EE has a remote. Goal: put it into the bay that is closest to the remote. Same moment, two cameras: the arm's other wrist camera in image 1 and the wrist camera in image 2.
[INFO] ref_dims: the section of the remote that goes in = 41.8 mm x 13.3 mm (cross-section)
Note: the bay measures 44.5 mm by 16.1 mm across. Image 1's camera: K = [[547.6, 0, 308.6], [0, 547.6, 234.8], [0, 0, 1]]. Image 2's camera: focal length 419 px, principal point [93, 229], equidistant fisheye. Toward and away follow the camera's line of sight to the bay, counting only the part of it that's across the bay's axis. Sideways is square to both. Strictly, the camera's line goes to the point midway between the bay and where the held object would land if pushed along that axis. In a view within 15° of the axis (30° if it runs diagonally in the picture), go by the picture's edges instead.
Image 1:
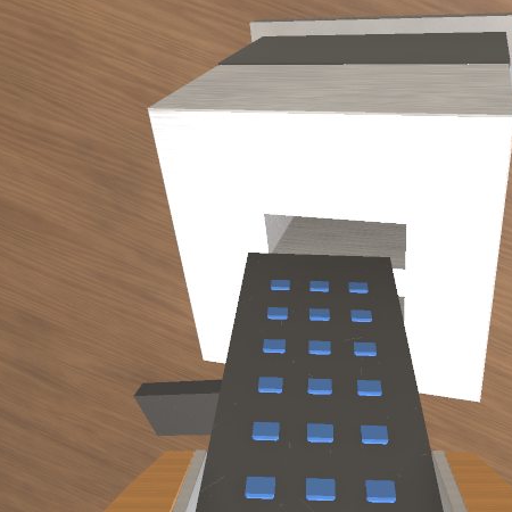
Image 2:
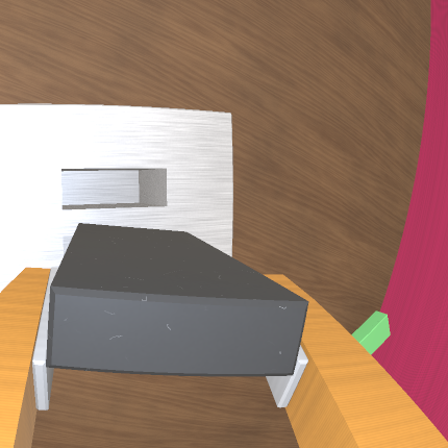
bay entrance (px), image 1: [333, 241]
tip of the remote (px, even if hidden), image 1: [318, 271]
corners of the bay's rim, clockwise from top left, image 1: [263, 213], [406, 224], [405, 269], [269, 256]
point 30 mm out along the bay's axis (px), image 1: [308, 298]
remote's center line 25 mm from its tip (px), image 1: [318, 325]
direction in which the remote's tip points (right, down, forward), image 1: [0.01, -0.51, 0.86]
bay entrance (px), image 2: [117, 253]
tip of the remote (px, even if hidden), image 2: [131, 244]
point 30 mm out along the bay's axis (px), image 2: [143, 266]
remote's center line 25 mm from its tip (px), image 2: [137, 255]
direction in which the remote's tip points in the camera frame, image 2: [0.01, -0.11, 0.99]
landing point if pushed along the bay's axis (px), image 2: [123, 240]
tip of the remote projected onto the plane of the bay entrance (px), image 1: [326, 254]

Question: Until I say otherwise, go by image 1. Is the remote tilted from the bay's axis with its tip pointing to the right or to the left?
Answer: left

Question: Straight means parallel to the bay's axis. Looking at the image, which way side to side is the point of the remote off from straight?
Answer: Left

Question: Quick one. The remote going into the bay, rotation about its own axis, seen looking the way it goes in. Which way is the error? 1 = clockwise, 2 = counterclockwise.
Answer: 1

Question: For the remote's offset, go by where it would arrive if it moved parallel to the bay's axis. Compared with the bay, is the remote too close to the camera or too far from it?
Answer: Too far

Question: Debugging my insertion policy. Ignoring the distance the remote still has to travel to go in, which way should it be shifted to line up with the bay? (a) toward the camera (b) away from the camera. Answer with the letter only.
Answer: a

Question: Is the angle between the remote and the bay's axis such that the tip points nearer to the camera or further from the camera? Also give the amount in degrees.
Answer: 5.7° further

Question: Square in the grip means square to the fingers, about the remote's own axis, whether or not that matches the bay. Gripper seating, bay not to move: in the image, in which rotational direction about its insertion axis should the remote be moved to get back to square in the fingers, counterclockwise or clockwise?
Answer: Counterclockwise

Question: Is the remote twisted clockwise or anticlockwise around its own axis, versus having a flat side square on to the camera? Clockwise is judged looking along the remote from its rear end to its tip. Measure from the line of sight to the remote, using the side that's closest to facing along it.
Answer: clockwise

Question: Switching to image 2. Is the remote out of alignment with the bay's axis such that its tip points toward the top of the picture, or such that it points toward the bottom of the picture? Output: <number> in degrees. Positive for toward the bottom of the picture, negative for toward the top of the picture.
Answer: -6.5

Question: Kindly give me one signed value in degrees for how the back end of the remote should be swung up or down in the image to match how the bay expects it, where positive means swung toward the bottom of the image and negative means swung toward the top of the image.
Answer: -6.5°
